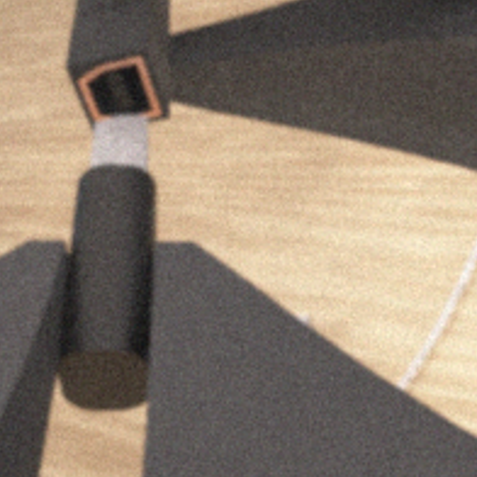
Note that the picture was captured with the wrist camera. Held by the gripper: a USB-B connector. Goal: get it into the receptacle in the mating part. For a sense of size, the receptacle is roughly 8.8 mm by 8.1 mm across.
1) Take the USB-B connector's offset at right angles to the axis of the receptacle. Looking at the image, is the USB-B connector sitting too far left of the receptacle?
No
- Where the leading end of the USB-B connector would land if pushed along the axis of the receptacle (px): (123, 113)
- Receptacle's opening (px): (118, 93)
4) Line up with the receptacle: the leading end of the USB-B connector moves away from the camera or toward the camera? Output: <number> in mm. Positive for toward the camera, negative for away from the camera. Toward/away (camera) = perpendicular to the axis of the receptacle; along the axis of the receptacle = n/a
3.5
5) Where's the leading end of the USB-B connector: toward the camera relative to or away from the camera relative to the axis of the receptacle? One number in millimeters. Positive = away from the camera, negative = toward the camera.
3.5
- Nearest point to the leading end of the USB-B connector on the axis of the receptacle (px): (116, 117)
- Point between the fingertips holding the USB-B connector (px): (112, 274)
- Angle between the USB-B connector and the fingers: 20.1 degrees
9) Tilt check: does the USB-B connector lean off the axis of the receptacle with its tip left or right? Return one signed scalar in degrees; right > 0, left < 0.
0.0
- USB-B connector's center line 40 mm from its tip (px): (104, 377)
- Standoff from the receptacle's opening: 5.5 mm
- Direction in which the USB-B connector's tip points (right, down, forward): [0.02, -0.69, 0.73]
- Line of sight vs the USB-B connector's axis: 39.4 degrees
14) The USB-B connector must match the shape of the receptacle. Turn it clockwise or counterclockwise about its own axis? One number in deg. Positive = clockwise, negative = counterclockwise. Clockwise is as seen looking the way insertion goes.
-15.2
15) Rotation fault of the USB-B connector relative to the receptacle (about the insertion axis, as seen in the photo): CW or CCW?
CW
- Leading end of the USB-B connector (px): (122, 137)
